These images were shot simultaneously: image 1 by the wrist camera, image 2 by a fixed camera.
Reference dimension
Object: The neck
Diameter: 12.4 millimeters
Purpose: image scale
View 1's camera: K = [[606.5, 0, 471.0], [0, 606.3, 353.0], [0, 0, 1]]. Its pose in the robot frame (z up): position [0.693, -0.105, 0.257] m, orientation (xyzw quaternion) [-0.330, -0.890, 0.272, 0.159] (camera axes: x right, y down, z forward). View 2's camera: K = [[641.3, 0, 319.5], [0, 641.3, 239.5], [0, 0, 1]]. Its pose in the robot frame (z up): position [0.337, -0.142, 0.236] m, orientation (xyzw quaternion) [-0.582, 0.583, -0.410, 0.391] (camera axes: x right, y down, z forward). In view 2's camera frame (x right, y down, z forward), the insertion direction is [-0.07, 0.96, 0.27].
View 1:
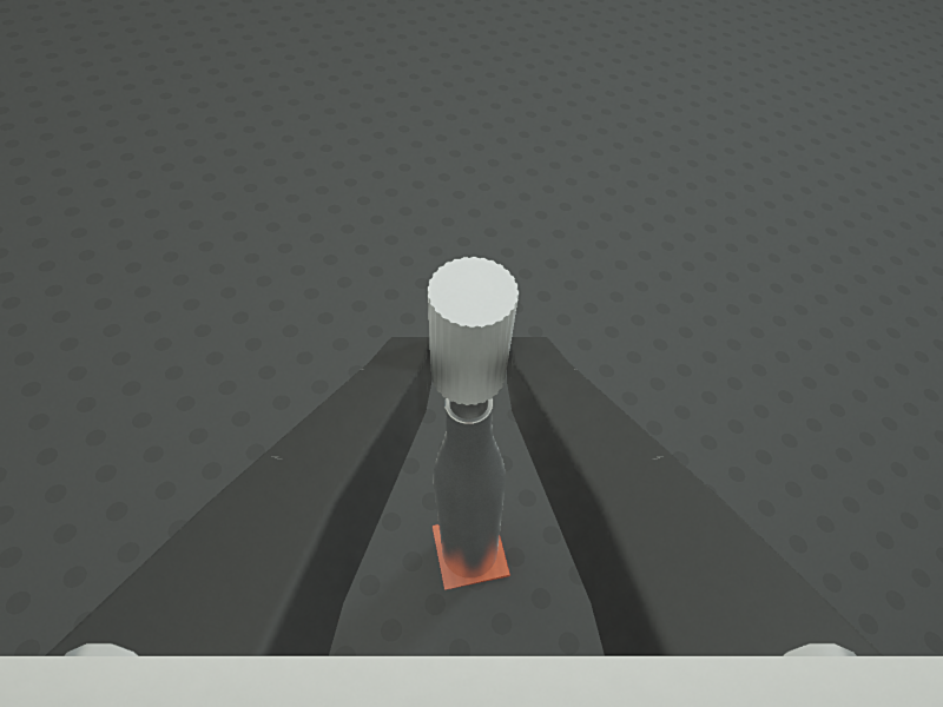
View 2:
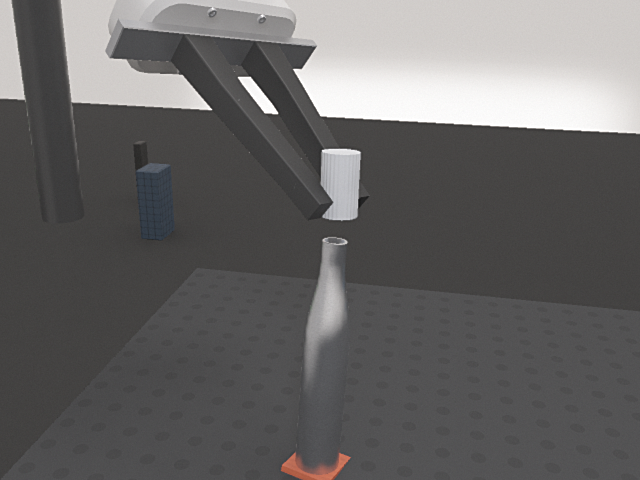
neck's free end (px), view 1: [468, 402]
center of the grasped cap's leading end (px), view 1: [468, 372]
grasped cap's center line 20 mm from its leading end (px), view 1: [471, 322]
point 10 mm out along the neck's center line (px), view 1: [468, 381]
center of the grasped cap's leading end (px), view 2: [338, 215]
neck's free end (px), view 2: [334, 240]
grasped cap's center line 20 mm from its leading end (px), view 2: [340, 174]
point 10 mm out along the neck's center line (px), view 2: [336, 220]
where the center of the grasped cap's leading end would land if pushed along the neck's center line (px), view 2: [336, 241]
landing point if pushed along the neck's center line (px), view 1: [468, 399]

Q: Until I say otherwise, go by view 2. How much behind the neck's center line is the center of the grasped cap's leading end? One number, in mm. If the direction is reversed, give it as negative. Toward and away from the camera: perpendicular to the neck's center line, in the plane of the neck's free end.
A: 0

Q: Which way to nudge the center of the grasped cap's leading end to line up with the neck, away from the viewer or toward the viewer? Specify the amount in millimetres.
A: 0 mm

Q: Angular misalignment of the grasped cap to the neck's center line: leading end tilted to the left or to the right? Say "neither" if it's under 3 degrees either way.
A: neither

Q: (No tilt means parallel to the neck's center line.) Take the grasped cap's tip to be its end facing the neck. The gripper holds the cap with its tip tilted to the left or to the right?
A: The tip is tilted to the right.
